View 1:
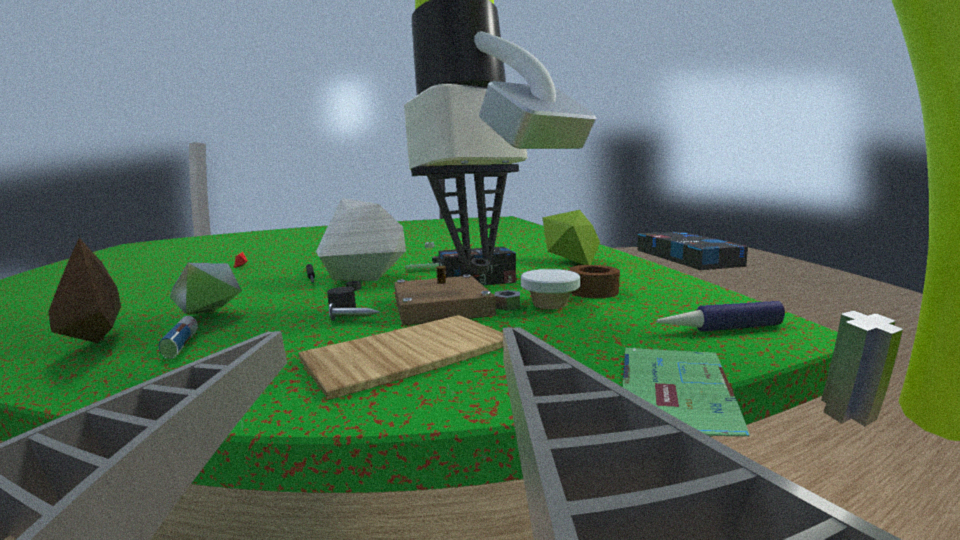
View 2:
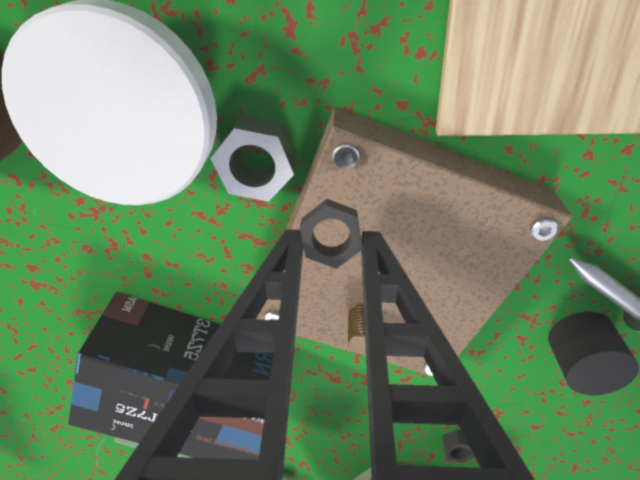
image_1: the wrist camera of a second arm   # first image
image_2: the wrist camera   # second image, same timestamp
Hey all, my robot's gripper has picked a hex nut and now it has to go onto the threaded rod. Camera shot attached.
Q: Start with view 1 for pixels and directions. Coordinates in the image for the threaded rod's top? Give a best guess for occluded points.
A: (440, 266)
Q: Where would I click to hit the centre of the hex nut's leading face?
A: (479, 270)
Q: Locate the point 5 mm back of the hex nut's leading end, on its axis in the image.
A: (480, 264)
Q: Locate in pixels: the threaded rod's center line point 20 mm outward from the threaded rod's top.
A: (439, 242)
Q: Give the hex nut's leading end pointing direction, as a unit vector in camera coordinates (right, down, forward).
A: [-0.13, 0.89, 0.44]
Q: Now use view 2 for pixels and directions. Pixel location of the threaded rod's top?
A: (361, 345)
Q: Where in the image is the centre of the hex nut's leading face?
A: (331, 228)
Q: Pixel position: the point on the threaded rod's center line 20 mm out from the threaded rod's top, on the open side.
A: (362, 405)
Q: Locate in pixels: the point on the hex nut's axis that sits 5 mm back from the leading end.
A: (331, 235)
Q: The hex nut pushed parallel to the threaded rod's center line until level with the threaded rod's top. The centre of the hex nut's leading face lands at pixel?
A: (331, 223)
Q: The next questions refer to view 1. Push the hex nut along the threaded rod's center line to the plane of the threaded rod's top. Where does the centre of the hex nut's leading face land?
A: (479, 273)
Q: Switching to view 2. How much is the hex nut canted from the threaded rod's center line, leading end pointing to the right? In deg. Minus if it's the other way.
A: -1.7
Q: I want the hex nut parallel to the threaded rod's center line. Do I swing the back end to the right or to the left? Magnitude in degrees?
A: 1.7° left
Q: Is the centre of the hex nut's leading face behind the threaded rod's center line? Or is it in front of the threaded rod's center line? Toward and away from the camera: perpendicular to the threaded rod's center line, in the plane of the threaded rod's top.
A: In front
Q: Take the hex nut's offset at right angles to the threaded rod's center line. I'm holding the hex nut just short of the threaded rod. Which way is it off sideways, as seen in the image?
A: Left.
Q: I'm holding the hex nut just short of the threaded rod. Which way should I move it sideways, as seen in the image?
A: Right.
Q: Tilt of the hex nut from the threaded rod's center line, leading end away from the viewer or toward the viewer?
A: Away
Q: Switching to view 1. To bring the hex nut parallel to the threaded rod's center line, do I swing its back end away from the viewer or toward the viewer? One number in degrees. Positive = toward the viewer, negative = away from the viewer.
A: -15.2
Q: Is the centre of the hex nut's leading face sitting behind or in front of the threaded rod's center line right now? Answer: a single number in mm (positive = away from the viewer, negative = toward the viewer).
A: -30
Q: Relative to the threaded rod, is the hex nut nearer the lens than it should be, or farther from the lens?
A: Nearer
